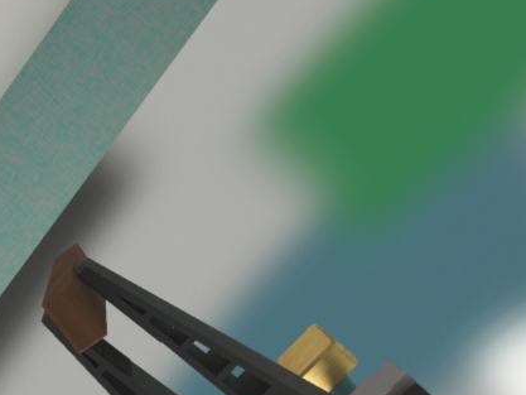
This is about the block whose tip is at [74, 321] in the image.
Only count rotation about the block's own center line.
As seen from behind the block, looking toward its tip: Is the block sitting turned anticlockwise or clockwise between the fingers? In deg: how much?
anticlockwise, 15.8°
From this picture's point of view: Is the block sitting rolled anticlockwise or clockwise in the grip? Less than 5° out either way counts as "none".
clockwise
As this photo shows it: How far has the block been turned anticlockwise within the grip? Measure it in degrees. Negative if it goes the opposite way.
-15.8
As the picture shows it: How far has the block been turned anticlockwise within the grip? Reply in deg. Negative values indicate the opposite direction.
-15.8
